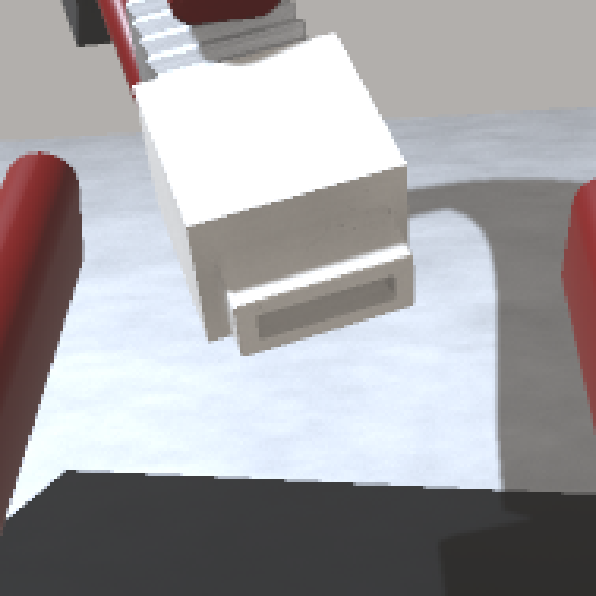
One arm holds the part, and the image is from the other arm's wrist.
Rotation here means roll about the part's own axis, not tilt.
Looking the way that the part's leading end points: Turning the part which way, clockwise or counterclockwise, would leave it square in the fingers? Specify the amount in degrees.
9.8° counterclockwise
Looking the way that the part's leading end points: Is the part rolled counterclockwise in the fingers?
No
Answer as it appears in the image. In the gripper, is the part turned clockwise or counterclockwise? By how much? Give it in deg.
9.8° counterclockwise
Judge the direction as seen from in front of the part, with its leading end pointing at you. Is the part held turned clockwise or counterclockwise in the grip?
Counterclockwise
